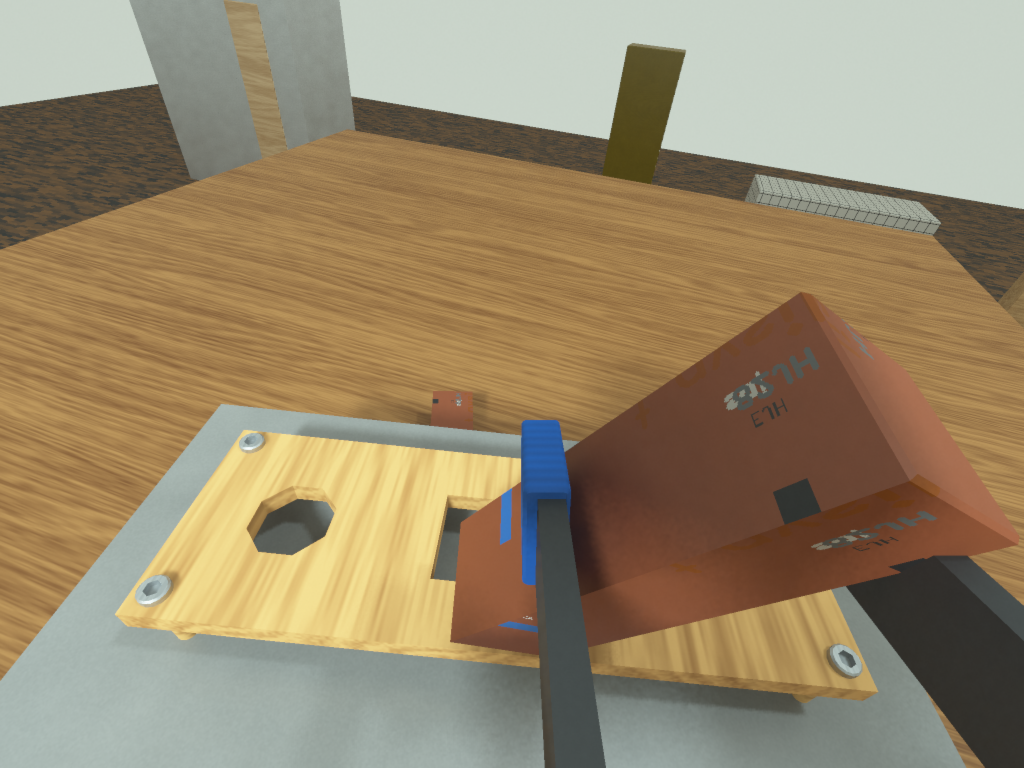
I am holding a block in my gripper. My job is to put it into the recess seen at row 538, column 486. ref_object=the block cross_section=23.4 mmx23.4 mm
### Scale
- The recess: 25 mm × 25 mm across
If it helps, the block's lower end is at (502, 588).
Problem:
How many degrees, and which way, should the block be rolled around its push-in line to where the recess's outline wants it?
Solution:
6° clockwise.
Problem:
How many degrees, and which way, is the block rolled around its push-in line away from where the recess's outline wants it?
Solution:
6° counterclockwise.
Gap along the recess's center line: 13.3 mm
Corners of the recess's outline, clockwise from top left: (447, 494), (534, 503), (531, 589), (430, 578)
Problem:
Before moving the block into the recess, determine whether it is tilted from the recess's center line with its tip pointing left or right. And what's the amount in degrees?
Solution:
Left, 30°
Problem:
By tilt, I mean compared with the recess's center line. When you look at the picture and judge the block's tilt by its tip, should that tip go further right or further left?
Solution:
The tip should go further right.
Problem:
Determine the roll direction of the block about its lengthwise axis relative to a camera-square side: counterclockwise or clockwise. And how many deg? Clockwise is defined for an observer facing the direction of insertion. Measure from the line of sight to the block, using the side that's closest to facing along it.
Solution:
Clockwise, 28°
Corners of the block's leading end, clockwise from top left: (461, 526), (542, 548), (545, 653), (451, 639)
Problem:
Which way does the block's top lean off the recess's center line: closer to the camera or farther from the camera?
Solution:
Closer
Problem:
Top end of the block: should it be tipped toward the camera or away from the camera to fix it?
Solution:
away
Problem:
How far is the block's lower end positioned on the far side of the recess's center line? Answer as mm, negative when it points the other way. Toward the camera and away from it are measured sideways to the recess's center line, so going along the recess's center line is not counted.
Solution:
-19.6
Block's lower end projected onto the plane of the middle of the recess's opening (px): (498, 615)
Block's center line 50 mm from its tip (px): (688, 506)
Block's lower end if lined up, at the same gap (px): (489, 508)
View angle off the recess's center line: 31°
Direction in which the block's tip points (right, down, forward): [-0.56, 0.52, 0.65]
